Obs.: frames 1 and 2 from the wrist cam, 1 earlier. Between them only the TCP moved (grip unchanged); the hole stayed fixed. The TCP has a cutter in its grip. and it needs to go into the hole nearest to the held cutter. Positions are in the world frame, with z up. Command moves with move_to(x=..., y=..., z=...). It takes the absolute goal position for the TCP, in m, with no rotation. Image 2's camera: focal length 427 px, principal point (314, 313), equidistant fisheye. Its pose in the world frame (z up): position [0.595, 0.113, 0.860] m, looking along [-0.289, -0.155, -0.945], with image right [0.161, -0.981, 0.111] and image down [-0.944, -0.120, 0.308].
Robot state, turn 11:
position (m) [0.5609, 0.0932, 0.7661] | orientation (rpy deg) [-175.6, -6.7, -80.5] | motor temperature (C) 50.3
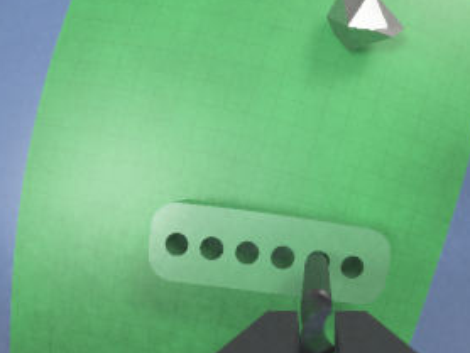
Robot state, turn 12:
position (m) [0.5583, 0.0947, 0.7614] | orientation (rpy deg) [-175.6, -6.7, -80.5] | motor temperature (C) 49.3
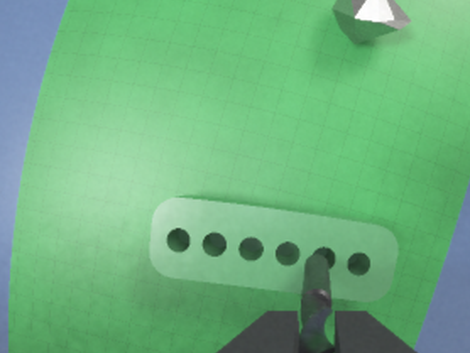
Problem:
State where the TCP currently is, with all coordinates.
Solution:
[0.5583, 0.0947, 0.7614]
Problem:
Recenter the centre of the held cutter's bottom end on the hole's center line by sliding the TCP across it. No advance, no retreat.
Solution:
move_to(x=0.5605, y=0.0914, z=0.7614)
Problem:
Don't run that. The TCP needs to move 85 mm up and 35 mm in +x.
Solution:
move_to(x=0.5933, y=0.0947, z=0.8464)
